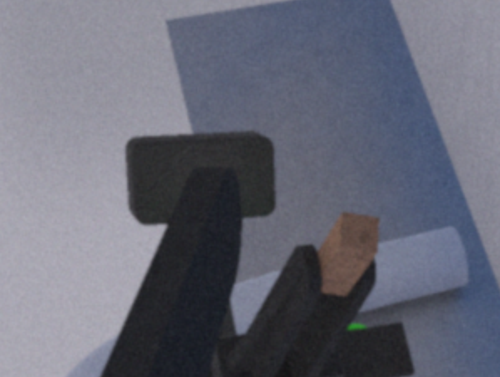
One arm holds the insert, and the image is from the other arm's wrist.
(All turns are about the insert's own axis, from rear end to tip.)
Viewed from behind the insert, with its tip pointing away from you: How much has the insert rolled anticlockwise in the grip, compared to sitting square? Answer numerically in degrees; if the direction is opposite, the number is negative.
16
